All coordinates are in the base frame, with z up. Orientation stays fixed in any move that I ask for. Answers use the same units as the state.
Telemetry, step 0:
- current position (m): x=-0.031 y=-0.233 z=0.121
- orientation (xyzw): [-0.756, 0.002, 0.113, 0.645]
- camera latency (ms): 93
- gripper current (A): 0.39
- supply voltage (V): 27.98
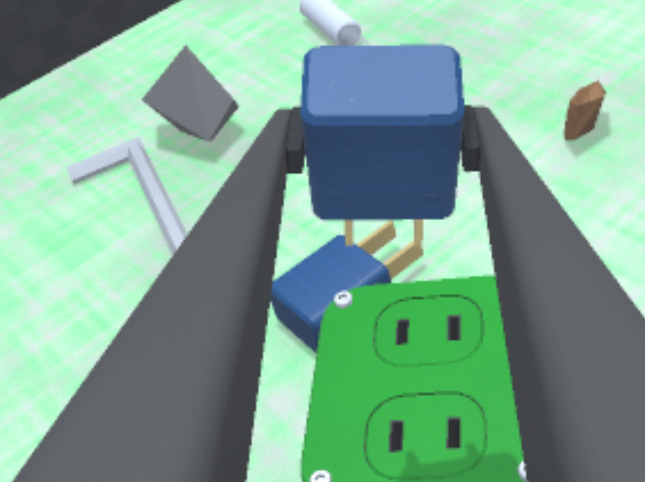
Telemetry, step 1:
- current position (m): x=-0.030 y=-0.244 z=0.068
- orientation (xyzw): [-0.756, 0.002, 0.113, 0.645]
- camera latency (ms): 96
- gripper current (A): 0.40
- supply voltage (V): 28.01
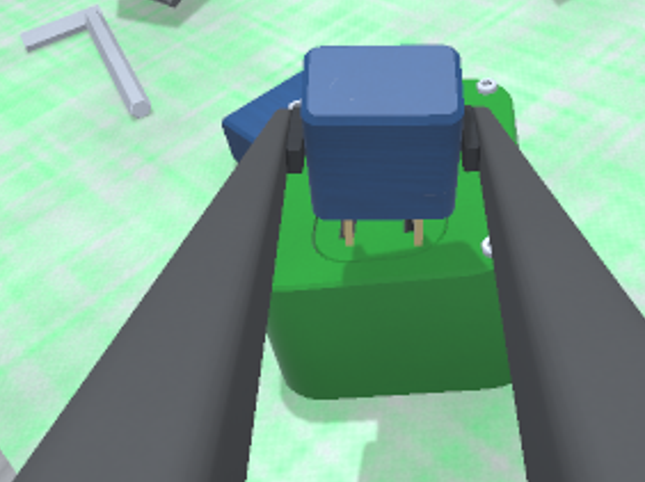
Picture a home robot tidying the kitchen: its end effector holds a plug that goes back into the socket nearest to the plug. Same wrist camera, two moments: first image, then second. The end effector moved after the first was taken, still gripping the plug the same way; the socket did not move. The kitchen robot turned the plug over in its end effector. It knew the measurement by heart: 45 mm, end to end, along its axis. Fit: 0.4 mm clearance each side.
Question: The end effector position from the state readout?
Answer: x=-0.030 y=-0.244 z=0.068
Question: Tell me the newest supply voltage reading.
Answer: 28.01 V
